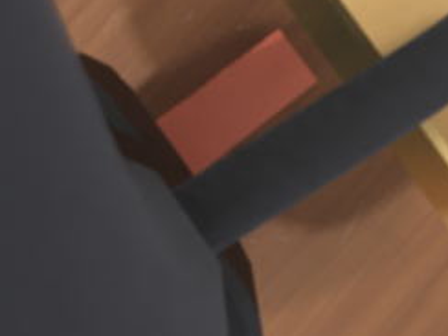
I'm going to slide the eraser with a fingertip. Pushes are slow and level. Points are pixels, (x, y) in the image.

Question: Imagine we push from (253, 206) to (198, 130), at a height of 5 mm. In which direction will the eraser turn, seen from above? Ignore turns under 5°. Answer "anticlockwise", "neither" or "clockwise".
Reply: clockwise
